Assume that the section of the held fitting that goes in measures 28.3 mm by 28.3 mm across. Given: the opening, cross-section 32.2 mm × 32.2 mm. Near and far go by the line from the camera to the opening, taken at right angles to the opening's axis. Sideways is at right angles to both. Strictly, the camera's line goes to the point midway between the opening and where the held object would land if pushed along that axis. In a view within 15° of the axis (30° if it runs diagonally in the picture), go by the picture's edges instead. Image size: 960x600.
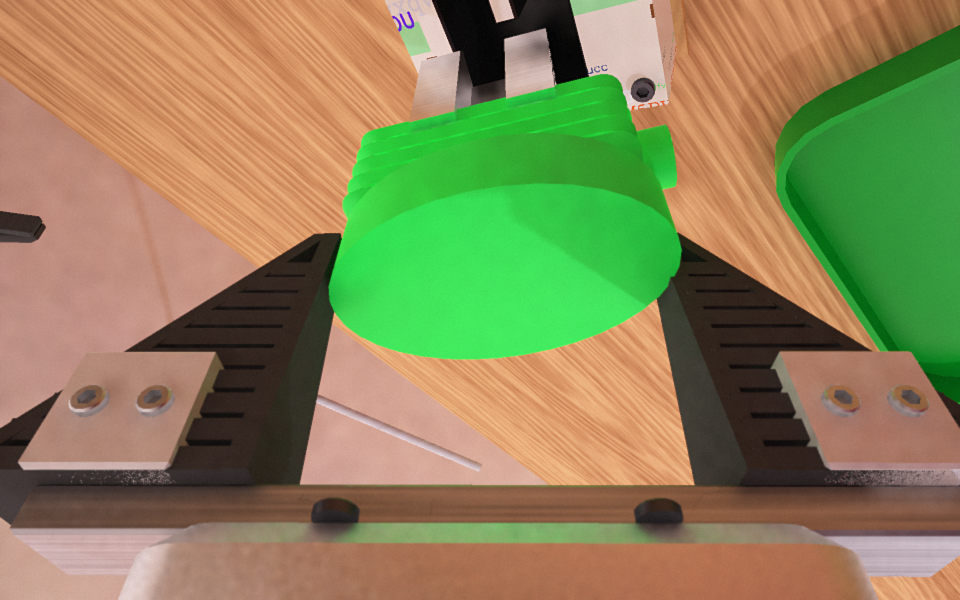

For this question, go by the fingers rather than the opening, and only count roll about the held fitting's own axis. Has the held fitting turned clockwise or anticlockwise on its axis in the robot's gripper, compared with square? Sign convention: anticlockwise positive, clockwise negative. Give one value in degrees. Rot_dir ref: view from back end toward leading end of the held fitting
14
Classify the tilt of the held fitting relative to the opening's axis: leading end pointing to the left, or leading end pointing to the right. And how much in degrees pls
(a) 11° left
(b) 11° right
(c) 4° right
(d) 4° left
a
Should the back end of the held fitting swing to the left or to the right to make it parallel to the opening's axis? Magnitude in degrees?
11° left
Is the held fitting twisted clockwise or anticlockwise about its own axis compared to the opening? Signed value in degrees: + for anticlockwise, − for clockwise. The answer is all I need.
-5
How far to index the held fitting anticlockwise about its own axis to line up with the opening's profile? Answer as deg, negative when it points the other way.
5
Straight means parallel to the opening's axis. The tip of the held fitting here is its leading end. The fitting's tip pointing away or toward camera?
away
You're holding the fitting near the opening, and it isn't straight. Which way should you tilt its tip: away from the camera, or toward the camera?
toward
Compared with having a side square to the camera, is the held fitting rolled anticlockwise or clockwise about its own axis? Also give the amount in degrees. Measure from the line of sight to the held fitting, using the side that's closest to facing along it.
14° anticlockwise
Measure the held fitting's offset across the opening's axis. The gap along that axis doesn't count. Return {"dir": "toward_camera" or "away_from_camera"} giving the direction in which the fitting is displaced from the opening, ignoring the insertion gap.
{"dir": "away_from_camera"}
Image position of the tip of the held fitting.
[498, 100]
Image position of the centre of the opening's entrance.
[515, 49]
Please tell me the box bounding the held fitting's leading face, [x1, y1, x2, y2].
[430, 30, 561, 160]
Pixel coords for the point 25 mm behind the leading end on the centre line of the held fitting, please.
[498, 157]
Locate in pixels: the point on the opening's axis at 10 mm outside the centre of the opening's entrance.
[505, 69]
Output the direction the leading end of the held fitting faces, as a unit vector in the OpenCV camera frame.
[0.00, -0.71, 0.70]
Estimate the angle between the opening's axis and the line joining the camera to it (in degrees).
30
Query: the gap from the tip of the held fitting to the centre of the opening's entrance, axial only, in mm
20
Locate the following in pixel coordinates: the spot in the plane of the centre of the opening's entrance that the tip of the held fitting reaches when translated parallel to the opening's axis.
[517, 58]
